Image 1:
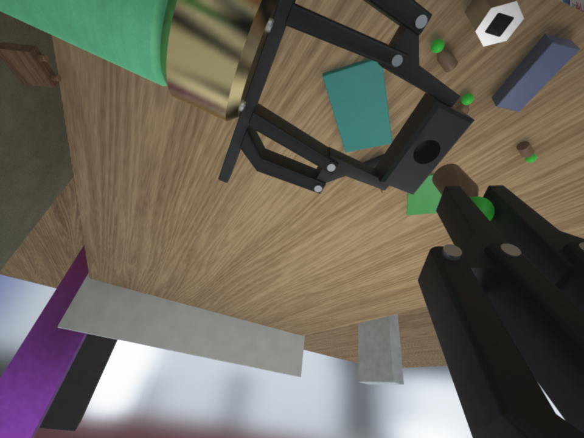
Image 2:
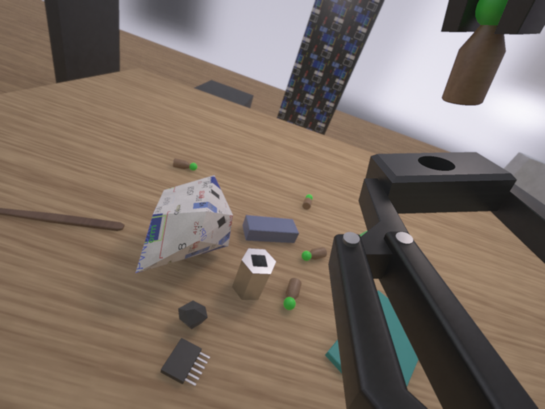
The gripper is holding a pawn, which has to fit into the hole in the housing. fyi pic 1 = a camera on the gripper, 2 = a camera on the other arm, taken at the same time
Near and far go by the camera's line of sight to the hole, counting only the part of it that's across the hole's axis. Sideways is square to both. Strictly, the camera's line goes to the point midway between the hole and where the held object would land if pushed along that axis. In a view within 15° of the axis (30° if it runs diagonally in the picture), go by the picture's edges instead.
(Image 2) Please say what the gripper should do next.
It's lined up and straight, so slide it straight in.
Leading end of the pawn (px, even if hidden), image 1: (446, 175)
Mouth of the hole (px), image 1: (426, 152)
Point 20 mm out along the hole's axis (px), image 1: (443, 172)
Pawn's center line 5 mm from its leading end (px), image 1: (451, 181)
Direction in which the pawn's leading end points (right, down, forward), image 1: [0.01, -0.63, 0.78]
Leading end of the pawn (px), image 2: (461, 101)
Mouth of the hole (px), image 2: (436, 163)
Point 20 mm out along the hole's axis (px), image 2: (457, 110)
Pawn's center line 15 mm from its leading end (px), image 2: (481, 49)
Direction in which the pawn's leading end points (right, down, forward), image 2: [0.00, 0.81, 0.58]
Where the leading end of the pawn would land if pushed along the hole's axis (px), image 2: (436, 163)
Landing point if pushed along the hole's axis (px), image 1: (426, 152)
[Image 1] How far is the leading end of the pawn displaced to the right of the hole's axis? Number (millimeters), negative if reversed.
0.0
